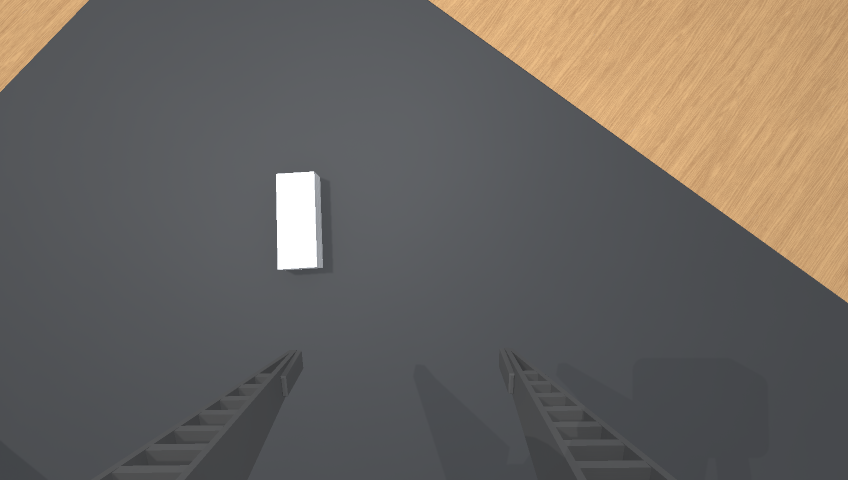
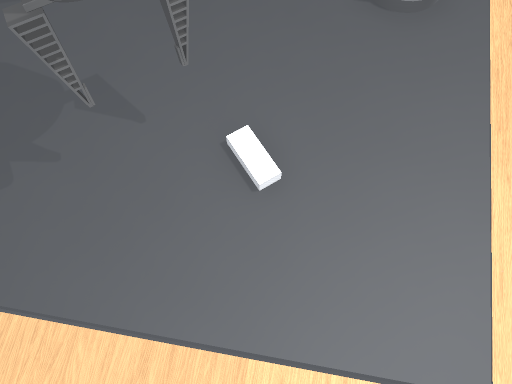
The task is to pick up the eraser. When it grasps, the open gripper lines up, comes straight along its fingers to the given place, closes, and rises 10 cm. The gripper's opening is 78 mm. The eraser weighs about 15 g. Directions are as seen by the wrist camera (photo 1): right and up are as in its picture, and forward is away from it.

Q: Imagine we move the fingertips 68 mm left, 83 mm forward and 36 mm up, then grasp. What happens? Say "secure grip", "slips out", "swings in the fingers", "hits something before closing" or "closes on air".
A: secure grip
